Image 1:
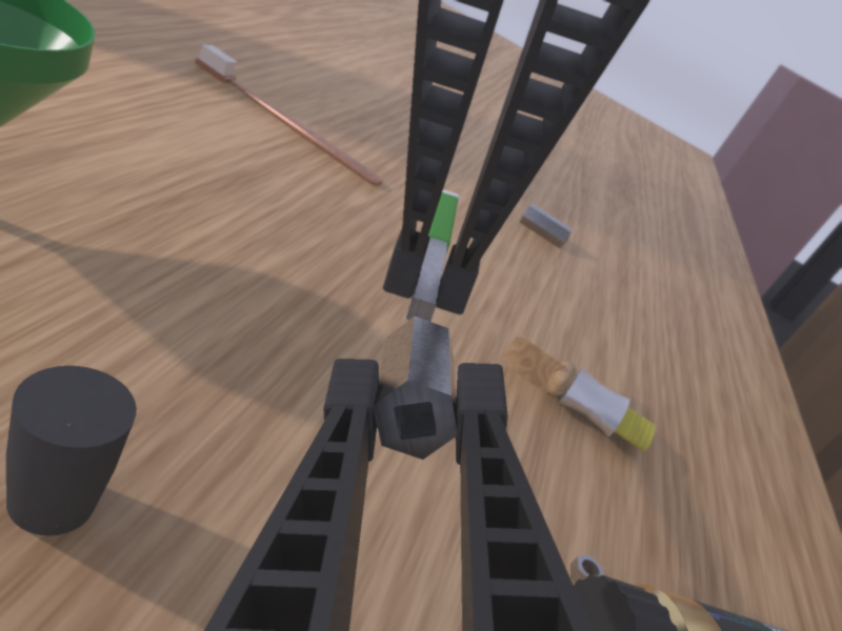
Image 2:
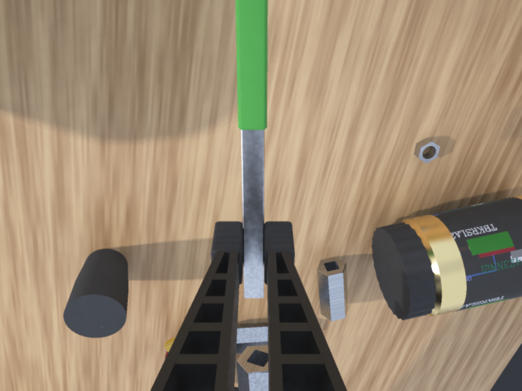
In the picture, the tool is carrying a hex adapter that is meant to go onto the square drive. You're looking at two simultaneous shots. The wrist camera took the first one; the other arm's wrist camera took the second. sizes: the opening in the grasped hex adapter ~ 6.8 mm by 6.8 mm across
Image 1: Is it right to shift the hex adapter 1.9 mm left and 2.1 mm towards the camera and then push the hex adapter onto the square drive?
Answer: Not yet. That move goes the wrong way. Swing the hex adapter's tail end 3° left and 4° away from the camera, pivoting on its leading end. Turn it 27° clockwise, as seen from its tail end. Shift the hex adapter 1.9 mm left and 2.1 mm away from the camera. Then slide it straight on.
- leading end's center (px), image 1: [420, 349]
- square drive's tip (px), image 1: [420, 311]
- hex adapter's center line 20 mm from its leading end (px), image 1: [417, 388]
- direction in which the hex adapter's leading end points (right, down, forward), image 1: [0.03, -0.34, 0.94]
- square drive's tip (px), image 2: [254, 291]
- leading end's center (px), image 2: [259, 358]
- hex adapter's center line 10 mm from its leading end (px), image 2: [260, 381]
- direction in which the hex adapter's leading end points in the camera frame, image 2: [-0.05, -0.94, -0.34]
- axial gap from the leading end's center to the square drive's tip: 25.5 mm
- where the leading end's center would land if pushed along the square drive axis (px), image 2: [259, 296]
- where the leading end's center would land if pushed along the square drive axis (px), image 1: [429, 306]
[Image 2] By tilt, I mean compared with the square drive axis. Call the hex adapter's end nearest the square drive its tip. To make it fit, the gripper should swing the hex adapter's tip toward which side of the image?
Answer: Right
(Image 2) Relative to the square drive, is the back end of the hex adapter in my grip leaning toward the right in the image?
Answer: Yes
